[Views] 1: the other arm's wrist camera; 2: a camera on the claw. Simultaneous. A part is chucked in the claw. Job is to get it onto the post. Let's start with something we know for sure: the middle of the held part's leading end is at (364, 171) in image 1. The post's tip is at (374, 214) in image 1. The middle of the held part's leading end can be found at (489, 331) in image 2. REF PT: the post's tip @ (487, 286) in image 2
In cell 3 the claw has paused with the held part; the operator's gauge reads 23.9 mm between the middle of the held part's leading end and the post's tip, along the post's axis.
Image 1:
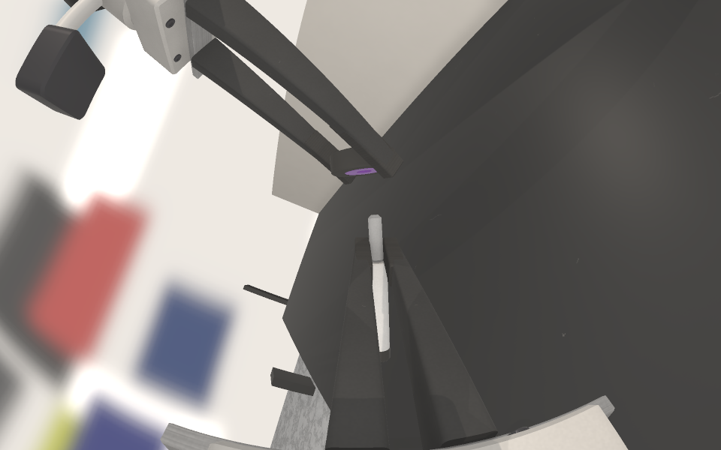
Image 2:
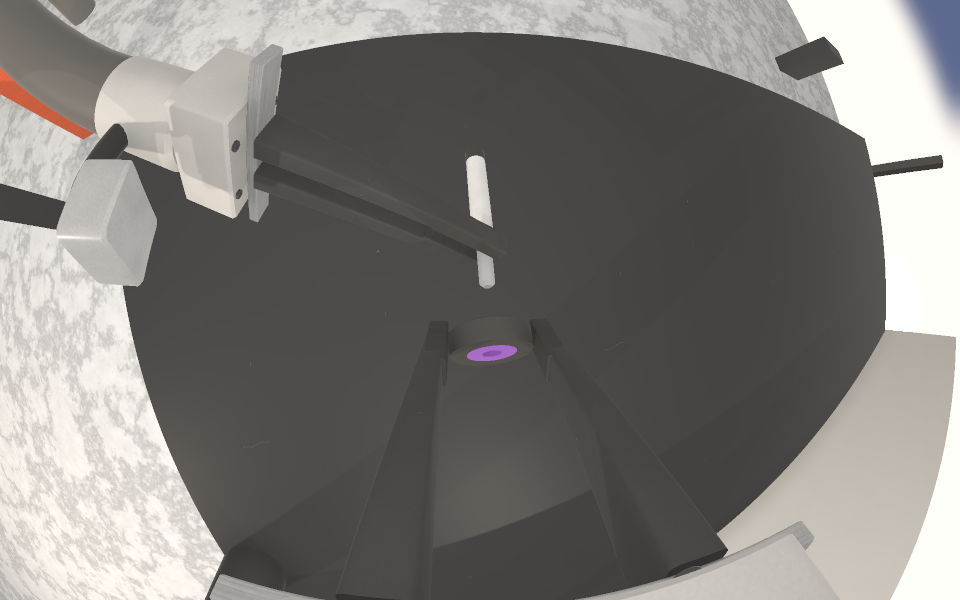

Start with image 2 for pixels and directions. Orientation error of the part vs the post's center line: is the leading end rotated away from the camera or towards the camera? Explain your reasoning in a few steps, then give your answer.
If it were straight, the part would be seen about 72° from end-on
It's seen about 70° from end-on
Its back end leans 72 - 70 = 2° towards the camera, so its leading end points away from the camera
Answer: Away
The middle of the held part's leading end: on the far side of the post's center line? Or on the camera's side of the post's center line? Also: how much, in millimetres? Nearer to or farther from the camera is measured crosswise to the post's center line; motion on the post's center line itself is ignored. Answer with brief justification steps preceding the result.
Image 2: leading end at (489, 331), post at (487, 286)
Image 1: leading end at (364, 171), post at (374, 214)
Let g be the gap along the axis, d the offset away from image 2's camera, and s the offset to the right in image 2
s ≈ -1.1 mm
In image 2 it looks 19.0 mm out along the axis: 0.9 g + 0.43 d = 19.0
In image 1 it looks -4.1 mm across the axis (right is positive): 0.81 d - 0.59 s = -4.1
Solving: g = 23.9 mm, d = -5.9 mm
Answer: Camera's side, 5.9 mm
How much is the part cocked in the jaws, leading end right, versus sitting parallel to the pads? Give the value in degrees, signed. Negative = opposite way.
-4
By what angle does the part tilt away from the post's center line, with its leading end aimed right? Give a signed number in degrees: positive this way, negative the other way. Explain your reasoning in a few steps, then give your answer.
Leading end at (489, 331)
10 mm back along its center line: (492, 353)
If it were straight, that would be at (491, 353)
The difference has a component of 1.0 px right
At about 2.39 px/mm, that's 1.0 / 2.39 = 0.4 mm
Its back end leans asin(0.4 / 10) = 2° that way, so its leading end points left
Answer: -2
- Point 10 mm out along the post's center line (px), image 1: (373, 196)
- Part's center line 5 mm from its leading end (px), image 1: (363, 162)
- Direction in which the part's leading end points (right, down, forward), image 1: [0.11, 0.99, 0.05]
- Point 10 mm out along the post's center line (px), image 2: (489, 306)
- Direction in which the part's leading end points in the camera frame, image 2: [-0.11, -0.90, 0.42]
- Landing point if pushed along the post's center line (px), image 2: (484, 281)
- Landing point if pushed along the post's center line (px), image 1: (366, 215)
